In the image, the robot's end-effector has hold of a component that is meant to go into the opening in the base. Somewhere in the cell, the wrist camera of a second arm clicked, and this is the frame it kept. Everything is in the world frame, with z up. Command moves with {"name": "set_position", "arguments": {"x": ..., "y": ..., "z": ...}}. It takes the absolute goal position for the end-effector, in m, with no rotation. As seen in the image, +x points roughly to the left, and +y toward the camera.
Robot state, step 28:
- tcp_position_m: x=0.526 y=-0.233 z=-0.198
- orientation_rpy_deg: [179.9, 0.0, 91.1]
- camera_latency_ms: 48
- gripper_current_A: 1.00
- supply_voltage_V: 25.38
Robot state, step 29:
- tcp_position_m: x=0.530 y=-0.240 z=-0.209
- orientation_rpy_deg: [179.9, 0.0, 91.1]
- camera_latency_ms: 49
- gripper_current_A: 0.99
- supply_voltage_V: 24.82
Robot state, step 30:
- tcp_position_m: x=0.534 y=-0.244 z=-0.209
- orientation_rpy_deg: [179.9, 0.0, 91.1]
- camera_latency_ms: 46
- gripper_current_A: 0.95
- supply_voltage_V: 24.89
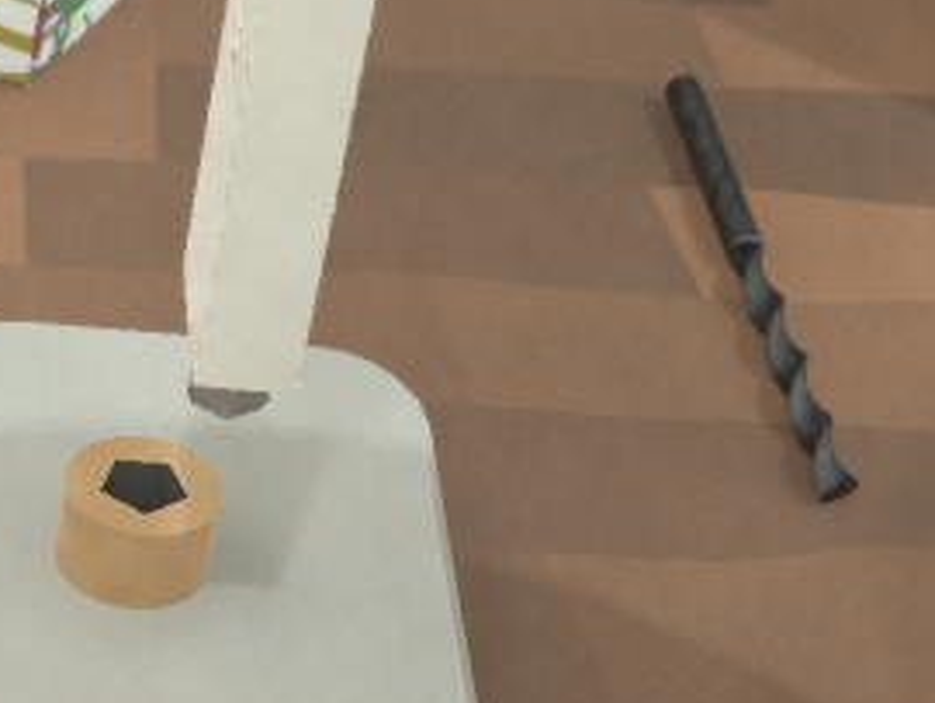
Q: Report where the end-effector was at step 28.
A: x=0.526 y=-0.233 z=-0.198
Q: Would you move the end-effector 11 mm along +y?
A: {"name": "set_position", "arguments": {"x": 0.534, "y": -0.233, "z": -0.209}}
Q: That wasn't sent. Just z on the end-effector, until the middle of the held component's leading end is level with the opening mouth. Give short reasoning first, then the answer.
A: Now at x=0.534 y=-0.244 z=-0.209
Move by x=0.000 y=0.000 z=-0.011
x: 0.534 + 0.000 = 0.534
y: -0.244 + 0.000 = -0.244
z: -0.209 - 0.011 = -0.220
=> {"name": "set_position", "arguments": {"x": 0.534, "y": -0.244, "z": -0.220}}
